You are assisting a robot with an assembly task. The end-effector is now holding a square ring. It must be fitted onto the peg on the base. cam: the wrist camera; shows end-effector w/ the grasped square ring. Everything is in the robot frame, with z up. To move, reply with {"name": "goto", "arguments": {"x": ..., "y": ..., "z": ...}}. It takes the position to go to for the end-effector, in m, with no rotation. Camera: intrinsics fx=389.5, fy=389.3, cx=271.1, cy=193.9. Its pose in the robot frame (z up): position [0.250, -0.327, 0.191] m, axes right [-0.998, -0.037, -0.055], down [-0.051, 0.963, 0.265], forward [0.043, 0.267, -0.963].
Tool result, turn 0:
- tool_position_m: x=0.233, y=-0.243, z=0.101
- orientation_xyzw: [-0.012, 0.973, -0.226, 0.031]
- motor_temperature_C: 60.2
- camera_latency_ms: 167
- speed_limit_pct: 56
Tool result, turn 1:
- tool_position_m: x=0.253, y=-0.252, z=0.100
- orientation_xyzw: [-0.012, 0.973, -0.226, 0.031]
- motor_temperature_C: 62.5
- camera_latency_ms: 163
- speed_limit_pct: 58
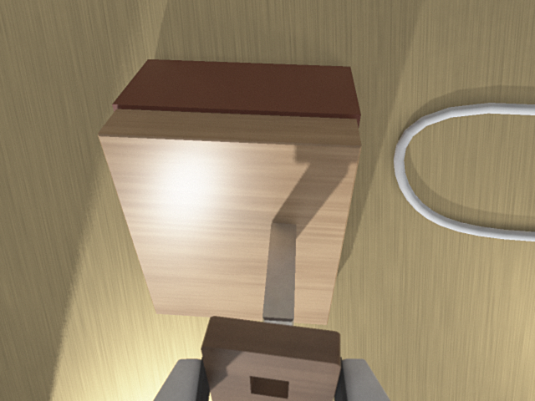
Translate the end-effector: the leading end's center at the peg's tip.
{"name": "goto", "arguments": {"x": 0.252, "y": -0.252, "z": 0.087}}

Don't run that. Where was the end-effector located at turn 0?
x=0.233, y=-0.243, z=0.101
